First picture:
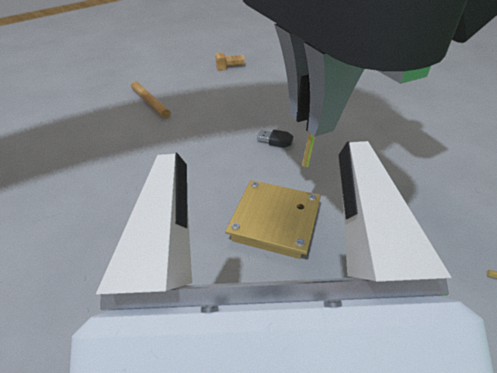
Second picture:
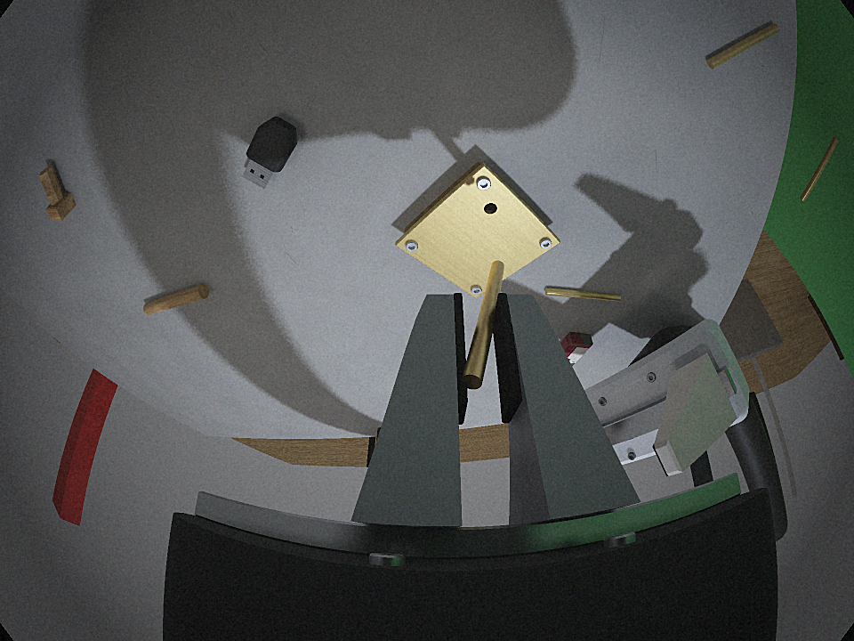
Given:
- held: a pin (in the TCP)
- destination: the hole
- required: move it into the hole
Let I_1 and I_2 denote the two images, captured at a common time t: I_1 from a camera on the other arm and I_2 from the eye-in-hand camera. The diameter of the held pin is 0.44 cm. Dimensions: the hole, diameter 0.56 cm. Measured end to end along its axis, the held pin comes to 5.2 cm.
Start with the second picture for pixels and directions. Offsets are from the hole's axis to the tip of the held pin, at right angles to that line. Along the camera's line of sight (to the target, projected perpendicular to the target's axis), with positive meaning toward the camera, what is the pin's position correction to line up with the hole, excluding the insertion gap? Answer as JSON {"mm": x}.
{"mm": -0.9}

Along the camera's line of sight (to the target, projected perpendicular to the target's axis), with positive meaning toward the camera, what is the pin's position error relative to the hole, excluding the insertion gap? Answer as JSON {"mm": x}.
{"mm": 0.9}

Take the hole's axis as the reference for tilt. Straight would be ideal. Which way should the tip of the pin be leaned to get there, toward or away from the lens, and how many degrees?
Toward the lens, 19°

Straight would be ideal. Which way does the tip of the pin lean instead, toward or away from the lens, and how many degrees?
Away from the lens, 19°

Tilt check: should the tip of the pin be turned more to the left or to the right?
left

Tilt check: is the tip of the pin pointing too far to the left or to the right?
right

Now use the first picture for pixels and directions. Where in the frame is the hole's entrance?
(300, 206)

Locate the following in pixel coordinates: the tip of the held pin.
(305, 165)

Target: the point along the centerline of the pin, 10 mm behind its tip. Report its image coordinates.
(308, 150)

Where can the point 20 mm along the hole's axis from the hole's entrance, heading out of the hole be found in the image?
(303, 185)

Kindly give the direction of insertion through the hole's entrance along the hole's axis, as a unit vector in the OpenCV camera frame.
[0.01, 0.73, 0.68]

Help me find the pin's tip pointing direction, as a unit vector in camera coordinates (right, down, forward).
[-0.13, 0.91, 0.39]

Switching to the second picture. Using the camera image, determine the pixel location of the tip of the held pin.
(497, 266)

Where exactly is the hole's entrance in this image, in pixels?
(490, 208)

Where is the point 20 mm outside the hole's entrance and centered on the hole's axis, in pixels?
(497, 238)

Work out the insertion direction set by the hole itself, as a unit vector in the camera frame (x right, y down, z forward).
[0.02, -0.79, 0.61]

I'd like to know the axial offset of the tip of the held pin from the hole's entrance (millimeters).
35.8

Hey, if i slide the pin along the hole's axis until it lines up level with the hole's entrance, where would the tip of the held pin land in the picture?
(486, 207)

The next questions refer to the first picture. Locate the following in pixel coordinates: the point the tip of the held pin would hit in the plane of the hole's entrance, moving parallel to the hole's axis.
(299, 204)

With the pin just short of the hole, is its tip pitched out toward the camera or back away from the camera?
Out toward the camera
